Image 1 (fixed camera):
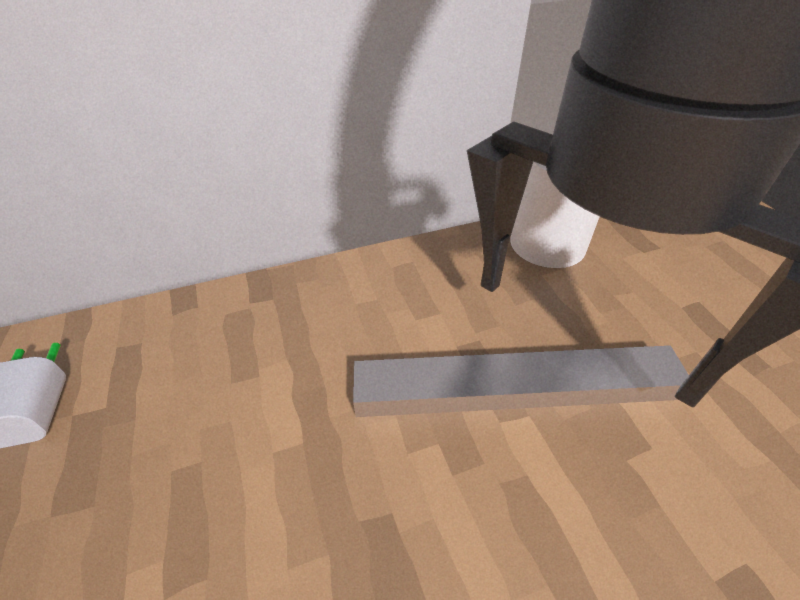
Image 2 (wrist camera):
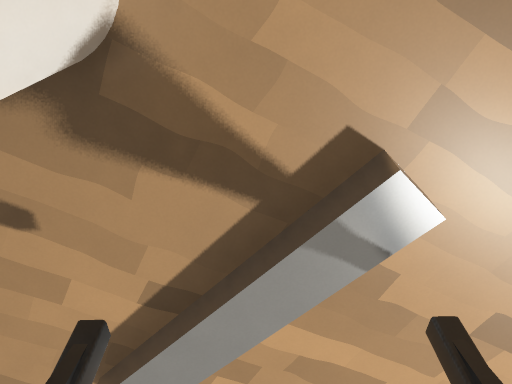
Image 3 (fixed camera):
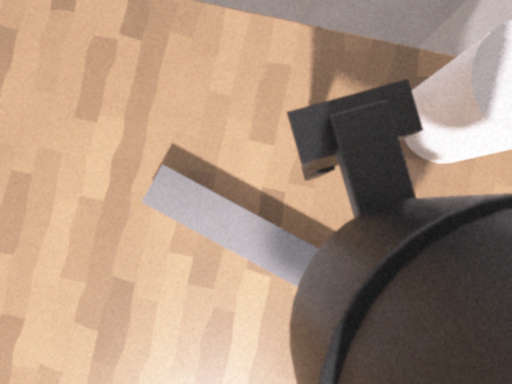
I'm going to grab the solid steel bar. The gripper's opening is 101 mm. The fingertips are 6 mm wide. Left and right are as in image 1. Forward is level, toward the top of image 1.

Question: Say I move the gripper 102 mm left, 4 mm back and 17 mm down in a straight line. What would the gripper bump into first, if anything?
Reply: Nothing
